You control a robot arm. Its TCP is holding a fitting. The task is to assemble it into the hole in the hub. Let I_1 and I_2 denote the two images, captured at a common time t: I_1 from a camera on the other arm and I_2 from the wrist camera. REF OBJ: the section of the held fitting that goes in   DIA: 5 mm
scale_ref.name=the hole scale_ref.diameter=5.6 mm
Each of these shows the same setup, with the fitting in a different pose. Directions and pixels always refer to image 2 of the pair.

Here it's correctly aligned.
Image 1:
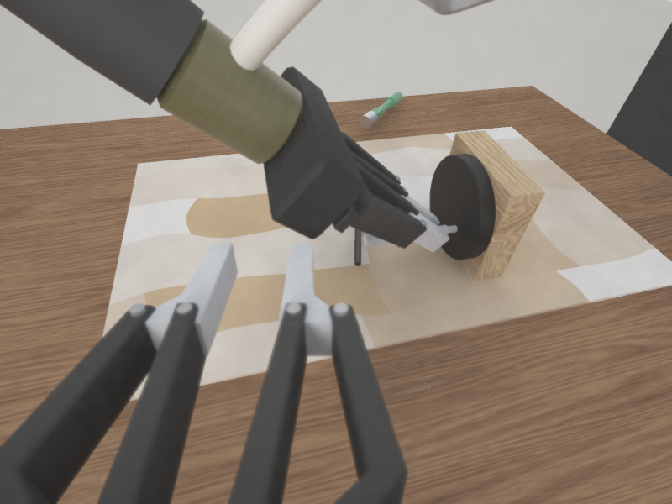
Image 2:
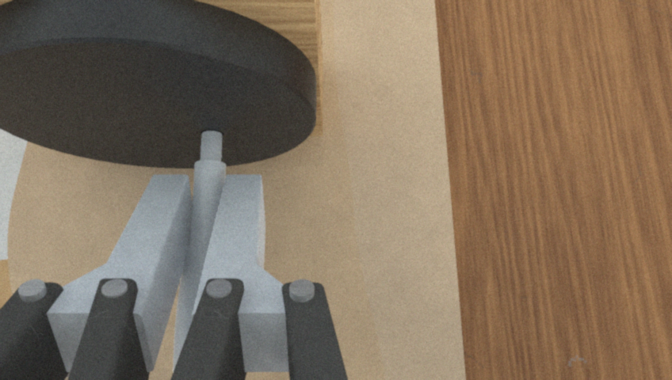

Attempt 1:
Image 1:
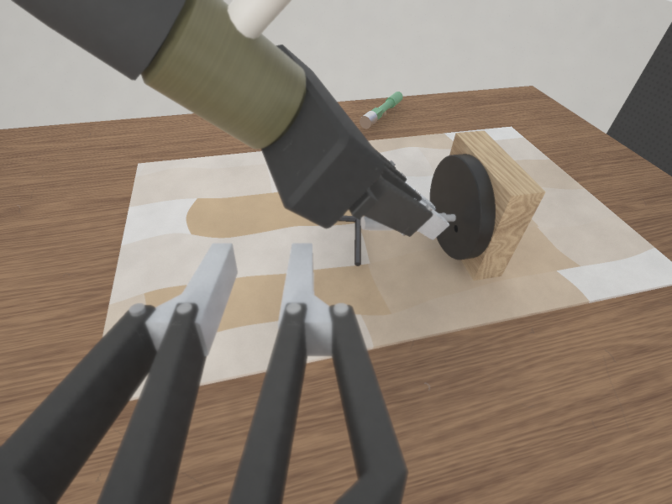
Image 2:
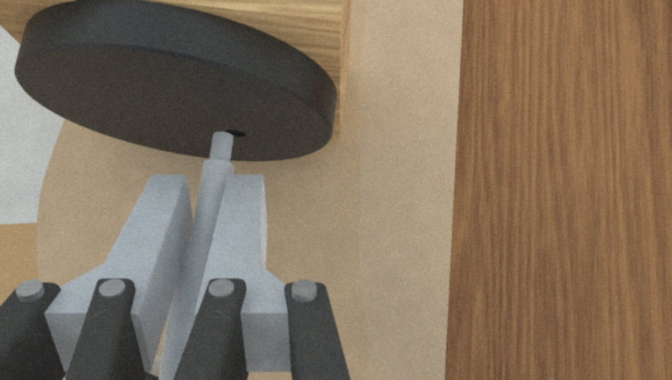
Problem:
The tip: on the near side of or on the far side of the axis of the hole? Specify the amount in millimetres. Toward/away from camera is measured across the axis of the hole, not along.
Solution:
near side, 10.1 mm
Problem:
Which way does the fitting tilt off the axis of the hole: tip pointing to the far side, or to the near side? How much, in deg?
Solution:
far side, 6.6°
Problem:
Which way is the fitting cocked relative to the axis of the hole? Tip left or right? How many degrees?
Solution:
left, 0.9°

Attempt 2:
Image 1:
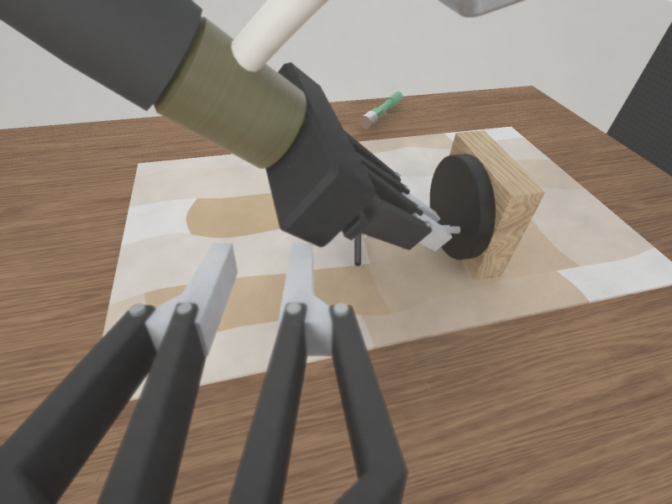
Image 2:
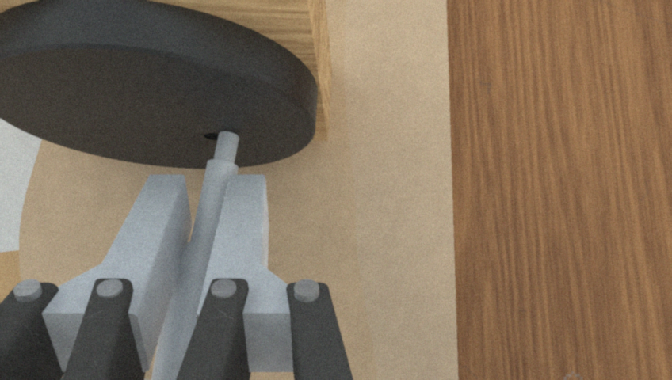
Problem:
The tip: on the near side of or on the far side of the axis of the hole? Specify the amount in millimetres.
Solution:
near side, 3.5 mm
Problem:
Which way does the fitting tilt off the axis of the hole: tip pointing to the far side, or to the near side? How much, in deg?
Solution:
far side, 1.2°
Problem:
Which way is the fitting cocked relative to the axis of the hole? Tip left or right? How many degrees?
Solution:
right, 5.9°
